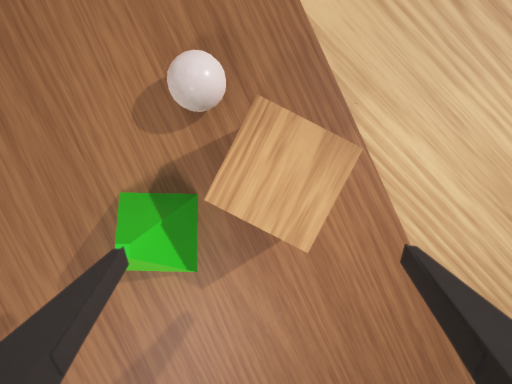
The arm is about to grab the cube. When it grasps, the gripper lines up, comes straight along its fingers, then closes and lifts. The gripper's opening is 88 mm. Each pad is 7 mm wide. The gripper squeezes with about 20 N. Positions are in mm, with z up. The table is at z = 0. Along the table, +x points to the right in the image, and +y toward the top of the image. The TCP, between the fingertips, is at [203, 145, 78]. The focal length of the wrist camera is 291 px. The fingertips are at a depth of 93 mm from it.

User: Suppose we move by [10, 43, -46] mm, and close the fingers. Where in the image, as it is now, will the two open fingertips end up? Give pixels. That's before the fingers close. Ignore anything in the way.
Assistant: [190, 139] and [377, 136]

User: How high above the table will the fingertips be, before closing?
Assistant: 32 mm

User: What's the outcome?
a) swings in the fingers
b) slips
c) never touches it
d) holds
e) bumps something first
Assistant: d

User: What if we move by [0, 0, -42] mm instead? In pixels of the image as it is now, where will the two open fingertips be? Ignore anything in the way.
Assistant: [168, 231] and [358, 229]

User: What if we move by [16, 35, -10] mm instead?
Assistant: [182, 150] and [437, 146]

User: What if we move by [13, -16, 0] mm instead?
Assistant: [167, 306] and [442, 304]

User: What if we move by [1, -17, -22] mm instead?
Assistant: [155, 284] and [376, 282]

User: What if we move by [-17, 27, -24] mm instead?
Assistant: [111, 173] and [331, 169]

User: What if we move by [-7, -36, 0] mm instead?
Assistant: [106, 364] and [376, 363]
